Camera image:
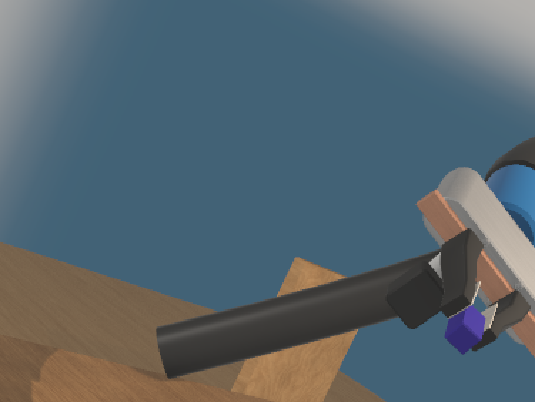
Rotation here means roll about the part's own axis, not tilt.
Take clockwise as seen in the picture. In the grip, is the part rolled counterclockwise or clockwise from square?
Counterclockwise

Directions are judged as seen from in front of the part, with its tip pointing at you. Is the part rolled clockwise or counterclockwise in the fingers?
Counterclockwise

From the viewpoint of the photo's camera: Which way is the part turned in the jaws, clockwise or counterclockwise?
Counterclockwise

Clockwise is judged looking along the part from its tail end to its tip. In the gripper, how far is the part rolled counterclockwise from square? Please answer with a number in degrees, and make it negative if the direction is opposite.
-7.7
